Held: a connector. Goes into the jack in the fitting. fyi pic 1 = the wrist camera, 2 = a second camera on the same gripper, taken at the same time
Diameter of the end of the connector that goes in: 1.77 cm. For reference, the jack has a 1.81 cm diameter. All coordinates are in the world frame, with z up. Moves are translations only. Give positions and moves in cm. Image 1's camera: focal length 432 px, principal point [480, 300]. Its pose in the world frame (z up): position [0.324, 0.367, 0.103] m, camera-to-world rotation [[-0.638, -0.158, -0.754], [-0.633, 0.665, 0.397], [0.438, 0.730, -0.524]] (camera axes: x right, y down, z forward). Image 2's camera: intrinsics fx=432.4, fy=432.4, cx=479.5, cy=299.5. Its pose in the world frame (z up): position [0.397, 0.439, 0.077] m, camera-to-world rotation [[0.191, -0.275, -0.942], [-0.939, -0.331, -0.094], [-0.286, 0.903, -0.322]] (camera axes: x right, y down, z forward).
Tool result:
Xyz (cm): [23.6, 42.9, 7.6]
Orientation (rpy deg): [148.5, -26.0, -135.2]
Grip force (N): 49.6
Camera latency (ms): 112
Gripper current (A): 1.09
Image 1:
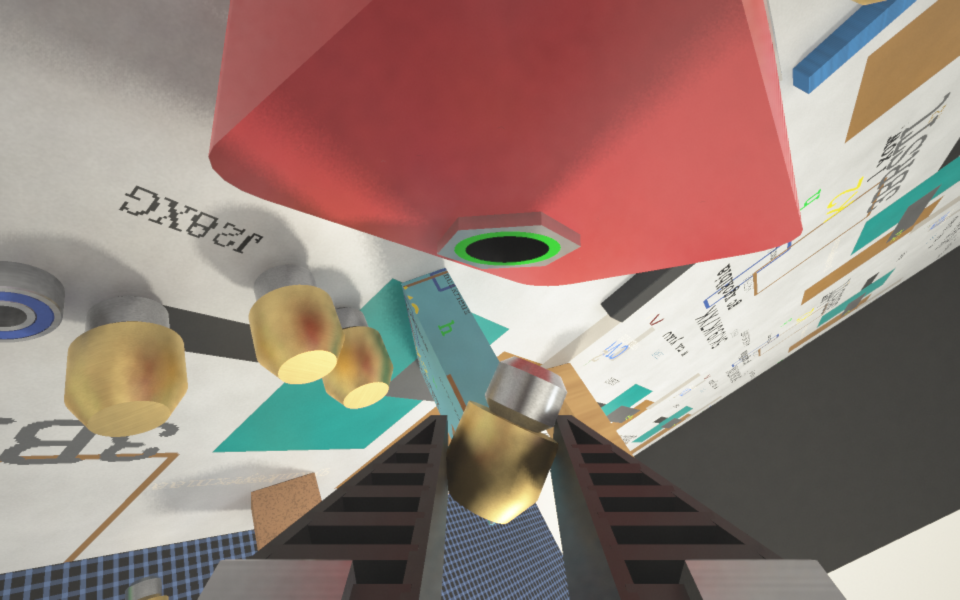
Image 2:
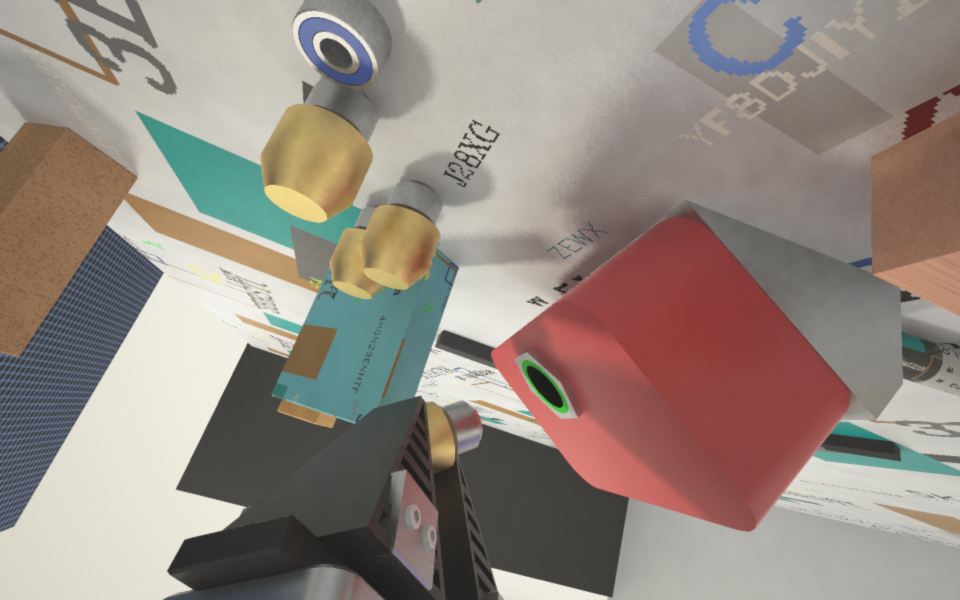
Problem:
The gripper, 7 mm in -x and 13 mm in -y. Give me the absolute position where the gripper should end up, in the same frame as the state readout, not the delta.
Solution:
[22.9, 41.6, 7.6]
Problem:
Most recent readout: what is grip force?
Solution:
49.6 N
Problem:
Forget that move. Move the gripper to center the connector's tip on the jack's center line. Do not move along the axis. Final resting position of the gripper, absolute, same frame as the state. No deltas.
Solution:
[25.4, 42.5, 7.9]
